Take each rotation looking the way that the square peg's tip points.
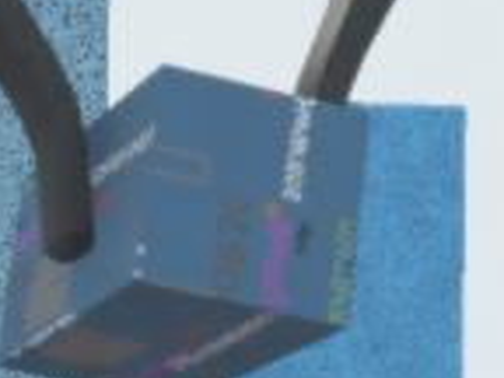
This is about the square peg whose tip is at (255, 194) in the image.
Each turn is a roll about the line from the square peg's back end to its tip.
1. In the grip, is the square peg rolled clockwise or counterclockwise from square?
Counterclockwise

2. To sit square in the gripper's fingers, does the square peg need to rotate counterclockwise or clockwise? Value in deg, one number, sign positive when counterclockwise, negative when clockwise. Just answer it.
-13
